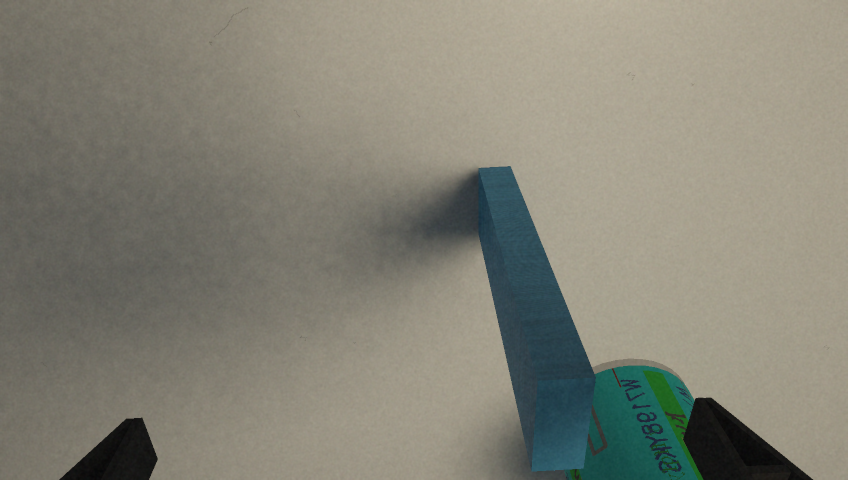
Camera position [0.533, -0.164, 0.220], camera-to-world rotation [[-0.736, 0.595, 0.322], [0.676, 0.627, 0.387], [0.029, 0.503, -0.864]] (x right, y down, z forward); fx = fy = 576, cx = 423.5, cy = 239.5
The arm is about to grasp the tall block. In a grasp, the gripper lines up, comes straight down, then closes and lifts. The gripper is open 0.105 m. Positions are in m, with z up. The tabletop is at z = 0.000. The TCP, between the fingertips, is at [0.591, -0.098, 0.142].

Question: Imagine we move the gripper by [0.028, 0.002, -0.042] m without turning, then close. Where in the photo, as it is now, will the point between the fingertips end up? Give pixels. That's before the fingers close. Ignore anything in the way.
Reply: [347, 360]

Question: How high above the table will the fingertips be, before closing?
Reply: 0.099 m

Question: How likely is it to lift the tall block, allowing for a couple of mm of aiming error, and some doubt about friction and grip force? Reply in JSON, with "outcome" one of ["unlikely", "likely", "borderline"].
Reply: {"outcome": "unlikely"}
